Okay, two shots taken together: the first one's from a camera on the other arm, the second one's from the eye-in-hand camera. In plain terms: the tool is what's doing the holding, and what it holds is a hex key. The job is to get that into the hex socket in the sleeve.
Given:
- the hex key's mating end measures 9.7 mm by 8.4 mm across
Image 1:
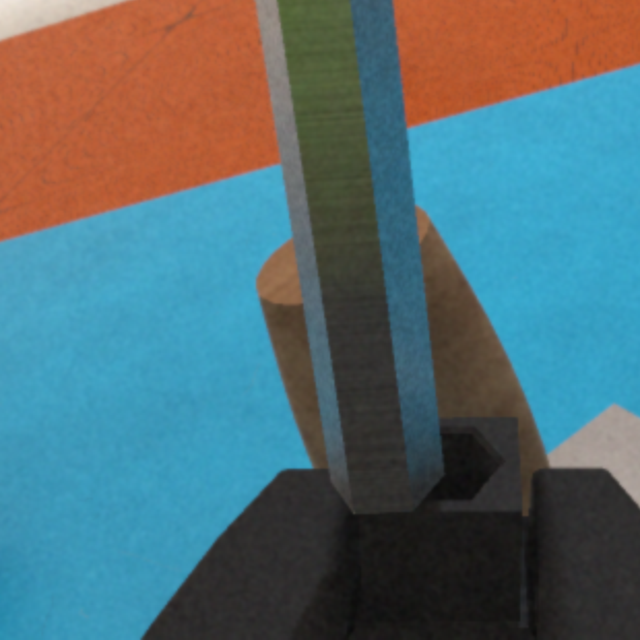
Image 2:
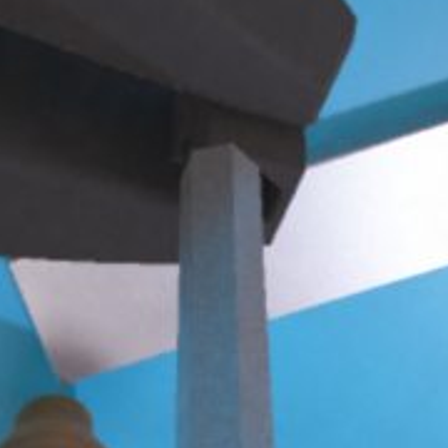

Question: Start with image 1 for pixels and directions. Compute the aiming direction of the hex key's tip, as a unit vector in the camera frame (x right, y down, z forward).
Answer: [0.07, 0.92, 0.38]

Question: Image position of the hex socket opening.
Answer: (442,461)

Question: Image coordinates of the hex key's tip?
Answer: (388,483)

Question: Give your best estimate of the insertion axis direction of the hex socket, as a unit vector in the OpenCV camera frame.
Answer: [-0.01, 0.92, 0.40]

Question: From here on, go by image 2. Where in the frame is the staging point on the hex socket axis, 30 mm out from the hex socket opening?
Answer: (235,388)

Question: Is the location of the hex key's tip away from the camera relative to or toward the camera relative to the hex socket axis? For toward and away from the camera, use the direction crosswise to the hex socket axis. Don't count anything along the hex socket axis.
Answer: toward

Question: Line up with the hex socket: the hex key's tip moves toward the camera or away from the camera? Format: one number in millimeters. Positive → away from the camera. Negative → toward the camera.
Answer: 5

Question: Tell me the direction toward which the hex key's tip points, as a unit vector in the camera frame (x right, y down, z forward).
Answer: [-0.05, -0.60, 0.80]

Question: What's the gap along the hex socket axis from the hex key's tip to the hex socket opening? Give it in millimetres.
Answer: 1 mm

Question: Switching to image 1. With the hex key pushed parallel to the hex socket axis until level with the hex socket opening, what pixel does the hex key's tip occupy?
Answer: (388,494)

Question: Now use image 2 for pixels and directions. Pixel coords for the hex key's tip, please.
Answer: (219,171)

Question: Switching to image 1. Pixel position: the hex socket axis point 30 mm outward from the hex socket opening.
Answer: (439,156)

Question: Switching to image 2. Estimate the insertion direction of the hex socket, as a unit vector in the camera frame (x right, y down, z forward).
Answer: [0.00, -0.66, 0.75]

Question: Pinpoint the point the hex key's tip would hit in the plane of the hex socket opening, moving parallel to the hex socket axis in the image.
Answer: (219,164)

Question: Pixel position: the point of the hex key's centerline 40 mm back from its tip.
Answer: (223,423)

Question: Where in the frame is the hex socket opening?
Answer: (241,198)

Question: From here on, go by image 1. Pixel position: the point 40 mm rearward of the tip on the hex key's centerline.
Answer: (328,35)

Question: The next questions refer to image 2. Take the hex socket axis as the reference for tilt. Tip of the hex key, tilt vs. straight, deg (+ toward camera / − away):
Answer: -4°
